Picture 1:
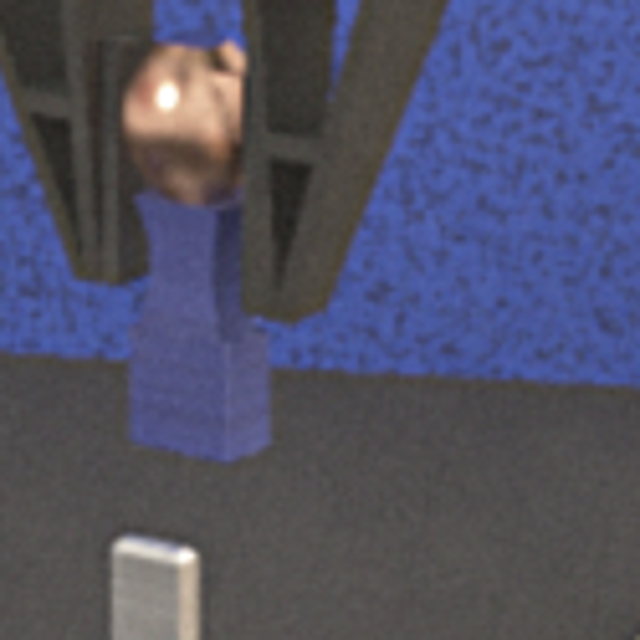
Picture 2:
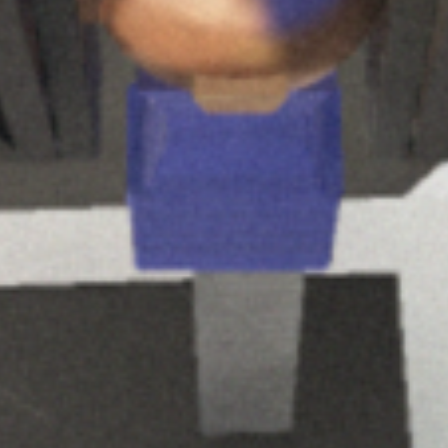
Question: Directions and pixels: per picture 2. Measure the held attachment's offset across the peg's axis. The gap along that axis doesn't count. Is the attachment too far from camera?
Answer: No
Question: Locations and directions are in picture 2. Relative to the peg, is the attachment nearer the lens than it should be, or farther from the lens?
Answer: Nearer
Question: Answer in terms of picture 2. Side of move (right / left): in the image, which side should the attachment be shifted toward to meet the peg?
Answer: Right
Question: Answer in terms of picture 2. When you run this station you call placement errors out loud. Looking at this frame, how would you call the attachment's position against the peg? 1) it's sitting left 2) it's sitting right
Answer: 1
